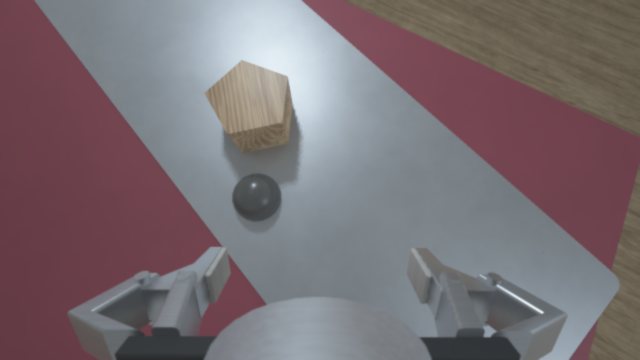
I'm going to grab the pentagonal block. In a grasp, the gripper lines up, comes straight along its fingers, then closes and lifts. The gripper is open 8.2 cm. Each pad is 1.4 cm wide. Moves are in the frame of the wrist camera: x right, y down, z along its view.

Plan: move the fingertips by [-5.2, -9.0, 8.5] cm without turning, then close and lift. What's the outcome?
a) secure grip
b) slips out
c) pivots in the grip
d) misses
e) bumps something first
a

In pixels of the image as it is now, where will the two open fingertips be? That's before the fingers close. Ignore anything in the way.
[203, 114] and [305, 115]

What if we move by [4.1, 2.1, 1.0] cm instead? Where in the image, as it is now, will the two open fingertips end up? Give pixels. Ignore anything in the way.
[319, 295] and [483, 296]

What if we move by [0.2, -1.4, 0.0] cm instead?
[232, 228] and [411, 229]
